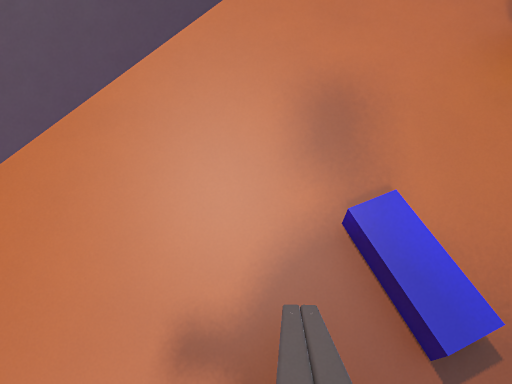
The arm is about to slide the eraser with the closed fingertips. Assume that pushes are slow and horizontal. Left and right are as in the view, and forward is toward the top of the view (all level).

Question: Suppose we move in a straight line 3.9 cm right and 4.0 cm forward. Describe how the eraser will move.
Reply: It slides, and turns clockwise by about 35° (seen from above).
